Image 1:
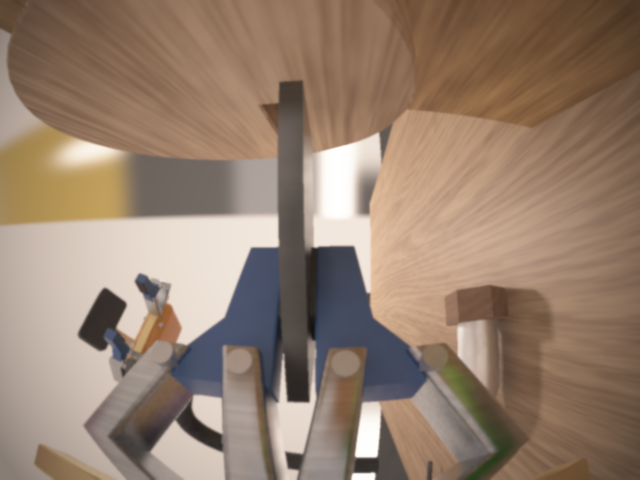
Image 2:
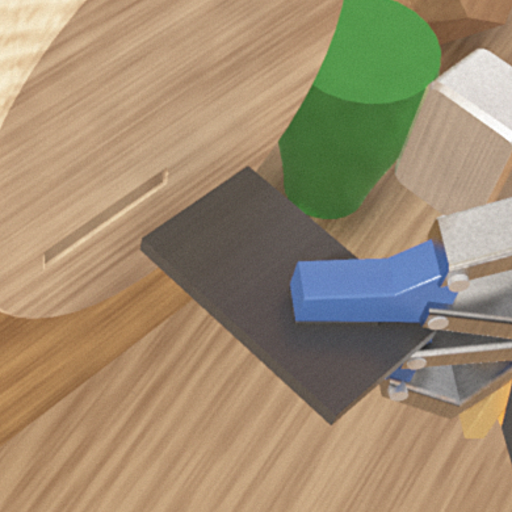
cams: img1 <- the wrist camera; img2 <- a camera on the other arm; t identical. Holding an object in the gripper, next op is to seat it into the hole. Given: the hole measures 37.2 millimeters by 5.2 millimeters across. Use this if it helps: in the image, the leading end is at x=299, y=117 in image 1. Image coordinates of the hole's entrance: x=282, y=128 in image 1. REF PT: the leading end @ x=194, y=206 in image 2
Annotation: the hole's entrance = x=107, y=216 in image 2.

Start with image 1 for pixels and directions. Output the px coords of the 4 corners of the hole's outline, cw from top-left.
x=260, y=105, x=278, y=104, x=298, y=144, x=285, y=144

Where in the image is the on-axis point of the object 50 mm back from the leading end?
x=303, y=319

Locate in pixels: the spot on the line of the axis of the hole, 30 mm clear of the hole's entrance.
x=280, y=216

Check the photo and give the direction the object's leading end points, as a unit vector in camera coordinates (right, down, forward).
[-0.02, -1.00, -0.02]

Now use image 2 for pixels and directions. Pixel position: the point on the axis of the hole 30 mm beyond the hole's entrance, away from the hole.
x=197, y=297

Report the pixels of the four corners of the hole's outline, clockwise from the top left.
x=46, y=252, x=166, y=169, x=164, y=183, x=46, y=266

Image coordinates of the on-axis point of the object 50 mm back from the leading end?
x=346, y=339

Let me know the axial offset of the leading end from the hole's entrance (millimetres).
6 mm

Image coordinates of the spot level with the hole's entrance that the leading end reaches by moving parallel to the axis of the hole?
x=176, y=190

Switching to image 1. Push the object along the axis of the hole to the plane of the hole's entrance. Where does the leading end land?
x=300, y=95

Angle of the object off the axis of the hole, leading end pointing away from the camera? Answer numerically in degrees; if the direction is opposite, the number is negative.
0

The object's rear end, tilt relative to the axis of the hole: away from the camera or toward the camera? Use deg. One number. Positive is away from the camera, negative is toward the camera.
0

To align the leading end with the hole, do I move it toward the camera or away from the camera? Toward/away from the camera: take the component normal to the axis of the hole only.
away

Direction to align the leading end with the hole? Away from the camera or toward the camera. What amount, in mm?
away, 24 mm

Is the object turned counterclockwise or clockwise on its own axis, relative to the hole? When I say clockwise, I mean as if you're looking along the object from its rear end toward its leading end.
clockwise

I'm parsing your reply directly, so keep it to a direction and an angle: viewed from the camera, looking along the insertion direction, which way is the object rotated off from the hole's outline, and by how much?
clockwise 3°

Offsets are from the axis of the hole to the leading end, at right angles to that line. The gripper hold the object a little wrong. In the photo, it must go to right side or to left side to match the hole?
Left side

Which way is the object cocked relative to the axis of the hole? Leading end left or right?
left

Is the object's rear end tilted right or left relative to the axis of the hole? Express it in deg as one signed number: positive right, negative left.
2
